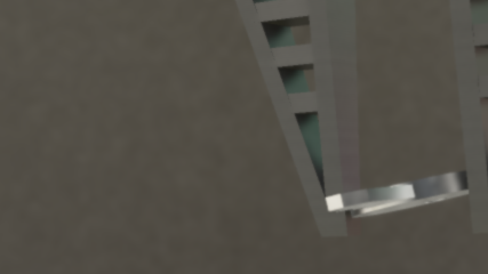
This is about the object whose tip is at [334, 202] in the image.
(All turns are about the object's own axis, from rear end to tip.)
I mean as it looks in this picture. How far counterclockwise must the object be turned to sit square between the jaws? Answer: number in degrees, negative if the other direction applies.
-11
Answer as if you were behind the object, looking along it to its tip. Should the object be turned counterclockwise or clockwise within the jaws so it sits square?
Counterclockwise
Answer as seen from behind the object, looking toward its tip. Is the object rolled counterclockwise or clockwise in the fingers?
Clockwise
